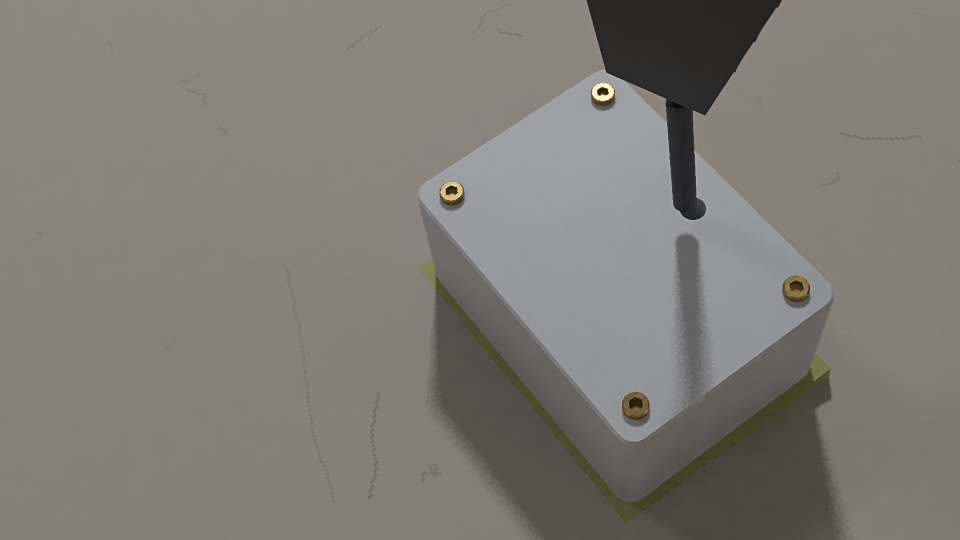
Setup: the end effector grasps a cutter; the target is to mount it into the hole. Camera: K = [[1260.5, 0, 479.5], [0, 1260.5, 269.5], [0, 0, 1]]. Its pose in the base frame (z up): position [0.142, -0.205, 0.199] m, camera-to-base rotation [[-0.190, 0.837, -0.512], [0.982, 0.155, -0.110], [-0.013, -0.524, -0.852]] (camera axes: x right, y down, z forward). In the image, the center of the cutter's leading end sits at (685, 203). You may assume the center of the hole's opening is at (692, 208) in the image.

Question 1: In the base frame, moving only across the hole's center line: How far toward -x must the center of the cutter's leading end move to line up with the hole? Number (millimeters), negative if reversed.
2.1
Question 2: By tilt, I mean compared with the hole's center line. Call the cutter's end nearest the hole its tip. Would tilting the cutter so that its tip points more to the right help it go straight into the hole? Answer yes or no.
no
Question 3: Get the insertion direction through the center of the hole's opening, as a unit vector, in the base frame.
[-0.07, 0.06, -1.00]
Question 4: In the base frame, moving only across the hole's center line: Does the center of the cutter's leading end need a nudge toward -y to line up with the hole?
no
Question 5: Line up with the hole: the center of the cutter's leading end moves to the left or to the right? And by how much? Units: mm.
right, 1.4 mm
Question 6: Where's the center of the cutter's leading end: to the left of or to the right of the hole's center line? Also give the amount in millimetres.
left, 1.4 mm
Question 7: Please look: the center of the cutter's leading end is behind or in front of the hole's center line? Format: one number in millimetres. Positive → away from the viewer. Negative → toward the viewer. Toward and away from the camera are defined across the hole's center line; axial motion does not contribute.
-2.0
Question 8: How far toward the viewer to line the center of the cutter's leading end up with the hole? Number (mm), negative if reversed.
-2.0
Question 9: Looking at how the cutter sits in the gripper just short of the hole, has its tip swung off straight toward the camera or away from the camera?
Its tip has swung 2° toward the camera.
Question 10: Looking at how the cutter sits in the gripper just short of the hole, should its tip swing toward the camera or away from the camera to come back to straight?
Its tip should swing 2° away from the camera.
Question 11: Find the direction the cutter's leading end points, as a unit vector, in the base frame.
[-0.04, 0.15, -0.99]
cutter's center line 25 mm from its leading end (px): (679, 112)
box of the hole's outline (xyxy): [679, 197, 706, 220]
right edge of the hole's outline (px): (706, 209)
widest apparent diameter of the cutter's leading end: 19 px
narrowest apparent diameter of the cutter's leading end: 16 px
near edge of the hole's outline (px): (691, 219)
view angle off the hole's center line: 31°
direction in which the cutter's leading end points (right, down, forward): [0.17, 0.51, 0.84]
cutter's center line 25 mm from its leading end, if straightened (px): (694, 117)
